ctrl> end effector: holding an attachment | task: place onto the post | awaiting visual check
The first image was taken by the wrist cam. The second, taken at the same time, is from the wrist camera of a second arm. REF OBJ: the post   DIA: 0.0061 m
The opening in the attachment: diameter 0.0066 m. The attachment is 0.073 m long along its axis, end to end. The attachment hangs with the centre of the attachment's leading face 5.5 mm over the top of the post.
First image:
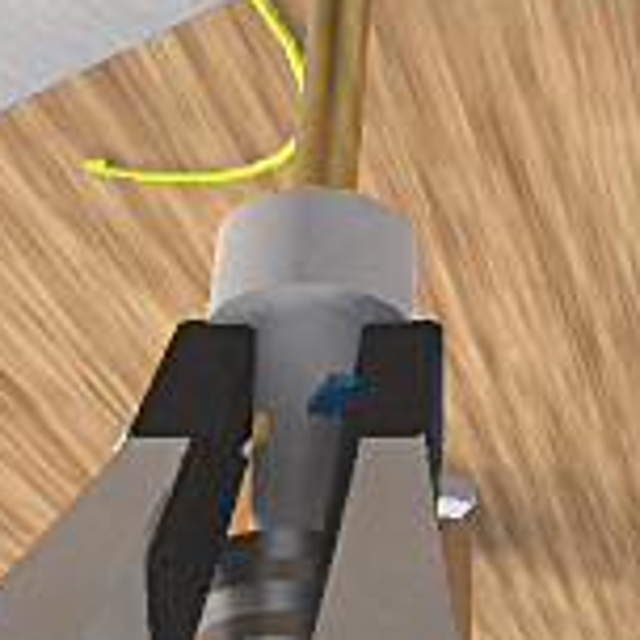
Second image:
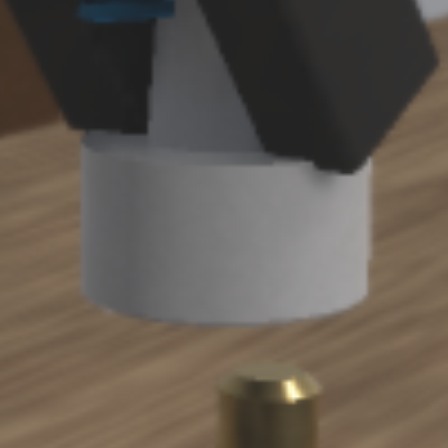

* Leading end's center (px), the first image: (317, 240)
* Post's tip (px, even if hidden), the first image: (321, 213)
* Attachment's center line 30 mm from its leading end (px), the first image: (290, 601)
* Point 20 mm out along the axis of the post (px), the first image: (302, 425)
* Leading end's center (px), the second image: (222, 293)
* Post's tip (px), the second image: (269, 371)
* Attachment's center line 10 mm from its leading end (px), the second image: (224, 124)
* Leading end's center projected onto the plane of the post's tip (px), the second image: (219, 383)
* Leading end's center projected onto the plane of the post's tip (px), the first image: (322, 186)
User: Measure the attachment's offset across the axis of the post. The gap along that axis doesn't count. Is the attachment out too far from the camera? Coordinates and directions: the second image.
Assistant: No
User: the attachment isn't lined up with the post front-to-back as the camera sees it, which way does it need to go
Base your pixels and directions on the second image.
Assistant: back, away from the camera
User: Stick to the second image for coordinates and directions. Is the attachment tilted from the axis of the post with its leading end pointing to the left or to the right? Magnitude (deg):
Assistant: Right, 1 degree
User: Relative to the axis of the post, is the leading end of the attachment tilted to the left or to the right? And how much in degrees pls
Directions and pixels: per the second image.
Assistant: Right, 1 degree
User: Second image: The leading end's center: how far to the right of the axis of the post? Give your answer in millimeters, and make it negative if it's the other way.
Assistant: -3
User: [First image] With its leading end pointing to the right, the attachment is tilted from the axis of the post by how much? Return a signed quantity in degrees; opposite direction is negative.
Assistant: -1
